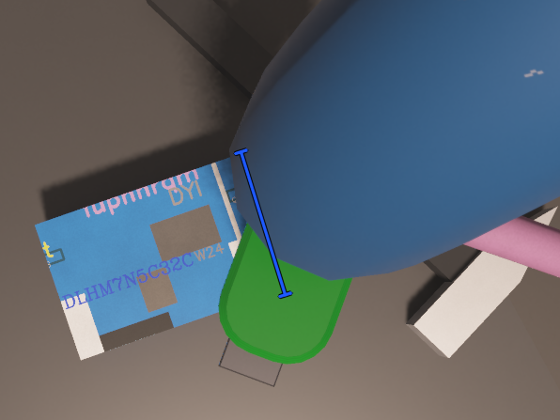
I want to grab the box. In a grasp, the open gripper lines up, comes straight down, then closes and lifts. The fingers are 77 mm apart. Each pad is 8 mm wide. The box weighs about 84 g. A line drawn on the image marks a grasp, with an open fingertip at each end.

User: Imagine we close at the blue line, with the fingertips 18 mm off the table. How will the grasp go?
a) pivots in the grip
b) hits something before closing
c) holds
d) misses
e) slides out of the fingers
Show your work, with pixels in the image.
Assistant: Open fingertips: [240, 151] and [285, 294]
Way in: clear.
The fingers overlap it by 23 mm from their tips.
Width at the pads: 70 mm
Once gripped, the pads press on it head-on.
Weight: about 84 g
Center of mass: [171, 254], 50 mm horizontally from the middle of where it's gripped
The pads can hold that.
Answer: c
